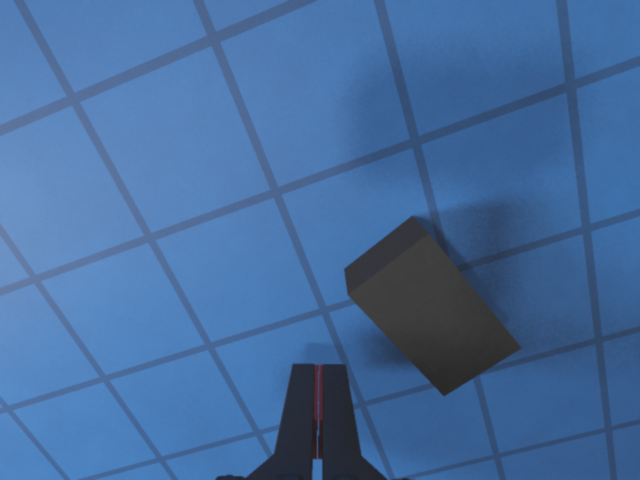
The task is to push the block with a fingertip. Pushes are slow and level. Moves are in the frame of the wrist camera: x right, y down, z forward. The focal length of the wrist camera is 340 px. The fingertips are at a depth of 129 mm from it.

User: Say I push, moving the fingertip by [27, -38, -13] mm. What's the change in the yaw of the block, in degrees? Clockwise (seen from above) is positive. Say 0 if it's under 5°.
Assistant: 40

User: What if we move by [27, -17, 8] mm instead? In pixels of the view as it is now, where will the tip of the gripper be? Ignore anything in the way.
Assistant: [386, 331]

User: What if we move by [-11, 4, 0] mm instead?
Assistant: [289, 393]

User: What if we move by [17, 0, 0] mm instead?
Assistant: [362, 382]

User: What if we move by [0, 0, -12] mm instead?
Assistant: [318, 397]
